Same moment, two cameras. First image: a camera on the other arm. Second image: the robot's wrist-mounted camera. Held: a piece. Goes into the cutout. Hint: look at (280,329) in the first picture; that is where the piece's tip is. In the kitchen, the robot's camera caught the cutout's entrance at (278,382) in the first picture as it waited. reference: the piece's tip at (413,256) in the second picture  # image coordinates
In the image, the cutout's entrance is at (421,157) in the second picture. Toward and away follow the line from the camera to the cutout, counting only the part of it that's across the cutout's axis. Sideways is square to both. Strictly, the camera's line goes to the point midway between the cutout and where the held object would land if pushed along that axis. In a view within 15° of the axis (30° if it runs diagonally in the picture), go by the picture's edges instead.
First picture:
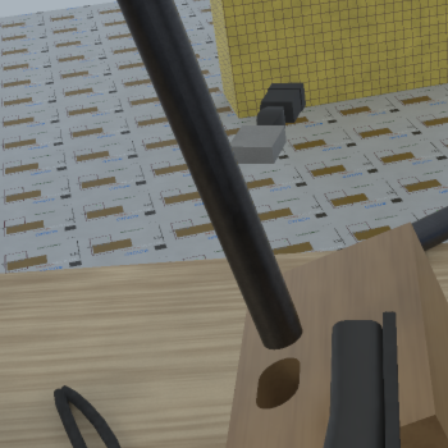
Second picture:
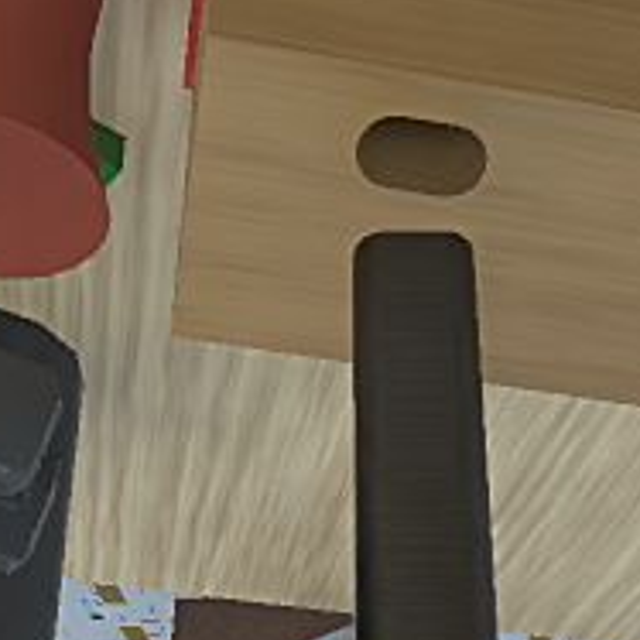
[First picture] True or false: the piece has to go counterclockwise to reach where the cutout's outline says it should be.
False.
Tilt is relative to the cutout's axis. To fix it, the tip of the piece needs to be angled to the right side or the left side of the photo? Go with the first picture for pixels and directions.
It needs to be angled to the right side.
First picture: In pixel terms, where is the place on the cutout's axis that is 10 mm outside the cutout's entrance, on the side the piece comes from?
(256,347)
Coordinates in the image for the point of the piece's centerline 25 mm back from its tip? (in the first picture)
(238,225)
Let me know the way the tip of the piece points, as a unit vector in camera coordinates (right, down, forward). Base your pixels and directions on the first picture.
[0.28, 0.81, 0.52]
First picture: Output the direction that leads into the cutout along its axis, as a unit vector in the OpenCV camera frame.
[0.39, 0.76, 0.52]
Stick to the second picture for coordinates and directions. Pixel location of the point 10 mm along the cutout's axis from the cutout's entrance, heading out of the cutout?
(425,202)
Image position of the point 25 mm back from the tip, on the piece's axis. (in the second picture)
(418,403)
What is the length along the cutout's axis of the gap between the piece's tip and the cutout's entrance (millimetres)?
11.9 mm
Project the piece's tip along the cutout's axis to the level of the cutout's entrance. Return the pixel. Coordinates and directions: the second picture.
(409,202)
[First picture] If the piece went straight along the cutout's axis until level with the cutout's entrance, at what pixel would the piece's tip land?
(305,372)
